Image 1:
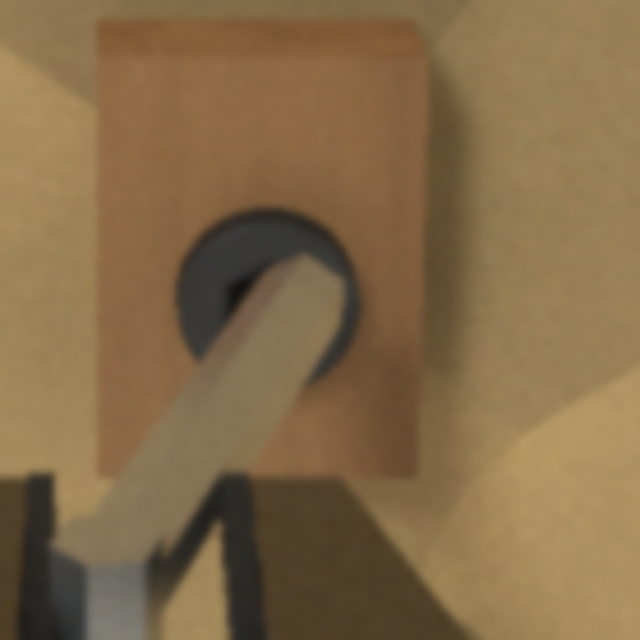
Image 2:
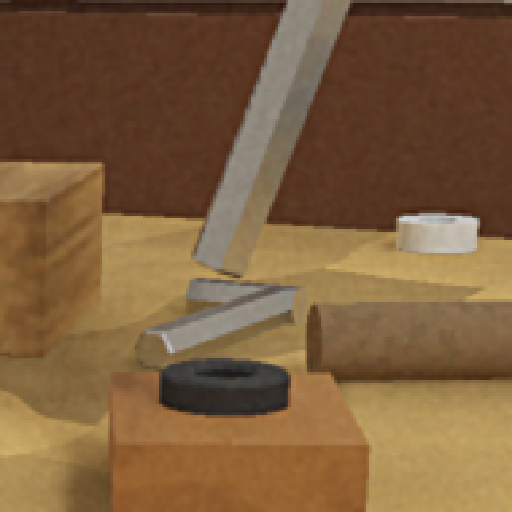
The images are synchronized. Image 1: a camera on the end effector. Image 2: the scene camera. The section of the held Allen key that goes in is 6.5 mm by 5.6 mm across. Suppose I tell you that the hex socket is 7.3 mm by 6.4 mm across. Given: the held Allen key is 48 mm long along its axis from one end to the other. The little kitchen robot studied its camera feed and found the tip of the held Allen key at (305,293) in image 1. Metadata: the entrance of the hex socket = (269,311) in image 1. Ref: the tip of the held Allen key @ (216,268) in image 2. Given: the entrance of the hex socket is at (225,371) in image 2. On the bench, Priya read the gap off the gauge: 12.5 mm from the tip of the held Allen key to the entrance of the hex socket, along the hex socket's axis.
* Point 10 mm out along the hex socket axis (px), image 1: (277,366)
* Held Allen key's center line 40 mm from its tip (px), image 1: (132,552)
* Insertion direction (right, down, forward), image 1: [0.00, -0.20, 0.98]
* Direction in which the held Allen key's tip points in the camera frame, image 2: [-0.31, 0.90, 0.31]
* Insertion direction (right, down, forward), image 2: [0.01, 0.96, 0.28]
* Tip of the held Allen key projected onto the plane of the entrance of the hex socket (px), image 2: (212,384)
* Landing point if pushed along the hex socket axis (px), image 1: (293,228)

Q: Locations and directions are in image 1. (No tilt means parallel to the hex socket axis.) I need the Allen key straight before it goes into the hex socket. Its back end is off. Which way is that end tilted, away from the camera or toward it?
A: Toward the camera.

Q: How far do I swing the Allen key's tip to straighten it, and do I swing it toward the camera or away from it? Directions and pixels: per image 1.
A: 4°, toward the camera

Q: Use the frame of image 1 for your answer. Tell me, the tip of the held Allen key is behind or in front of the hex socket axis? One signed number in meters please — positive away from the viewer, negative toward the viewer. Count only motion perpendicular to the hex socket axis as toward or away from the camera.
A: -0.0065

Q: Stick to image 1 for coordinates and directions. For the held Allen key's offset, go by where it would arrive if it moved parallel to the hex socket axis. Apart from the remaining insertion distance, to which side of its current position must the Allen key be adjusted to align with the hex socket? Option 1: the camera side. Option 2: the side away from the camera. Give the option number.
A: 2

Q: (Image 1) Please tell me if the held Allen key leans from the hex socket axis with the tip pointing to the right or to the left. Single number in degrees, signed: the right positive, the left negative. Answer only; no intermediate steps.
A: 19

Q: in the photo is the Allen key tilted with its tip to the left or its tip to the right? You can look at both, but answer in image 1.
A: right

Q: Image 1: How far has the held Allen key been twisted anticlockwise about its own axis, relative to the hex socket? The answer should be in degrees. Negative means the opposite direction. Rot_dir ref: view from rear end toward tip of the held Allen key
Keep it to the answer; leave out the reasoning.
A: 0

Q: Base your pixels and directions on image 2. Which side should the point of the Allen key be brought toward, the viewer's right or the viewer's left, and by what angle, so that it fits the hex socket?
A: The viewer's right, 19°

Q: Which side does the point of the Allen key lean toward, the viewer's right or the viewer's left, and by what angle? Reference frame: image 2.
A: The viewer's left, 19°
